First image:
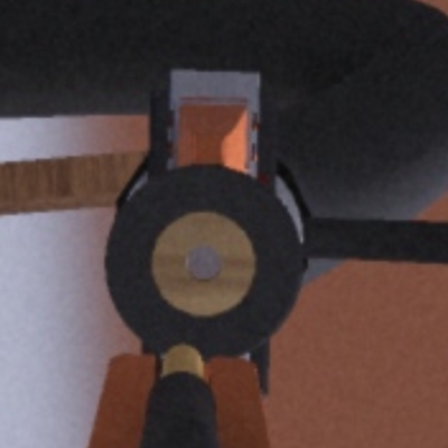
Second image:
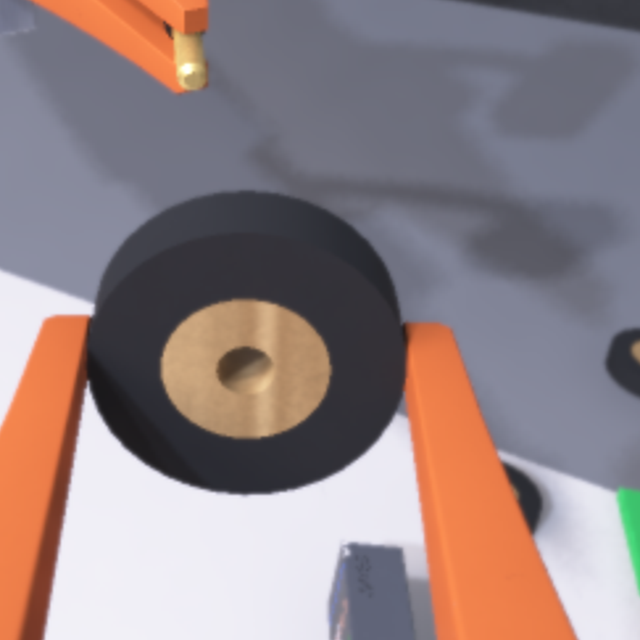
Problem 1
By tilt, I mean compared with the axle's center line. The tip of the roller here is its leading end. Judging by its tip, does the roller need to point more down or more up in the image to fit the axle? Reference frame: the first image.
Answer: down

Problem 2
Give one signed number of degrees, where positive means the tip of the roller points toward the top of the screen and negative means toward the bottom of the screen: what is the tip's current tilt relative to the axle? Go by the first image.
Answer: 6

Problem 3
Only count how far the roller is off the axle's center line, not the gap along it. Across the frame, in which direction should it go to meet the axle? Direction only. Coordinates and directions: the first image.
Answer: left

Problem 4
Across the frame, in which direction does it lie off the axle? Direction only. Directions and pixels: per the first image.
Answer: right

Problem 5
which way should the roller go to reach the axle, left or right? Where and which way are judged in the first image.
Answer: left

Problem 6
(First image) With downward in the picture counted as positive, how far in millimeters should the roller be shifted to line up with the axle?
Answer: +2.5 mm

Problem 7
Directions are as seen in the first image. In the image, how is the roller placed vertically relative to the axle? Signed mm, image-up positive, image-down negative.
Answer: +2.5 mm
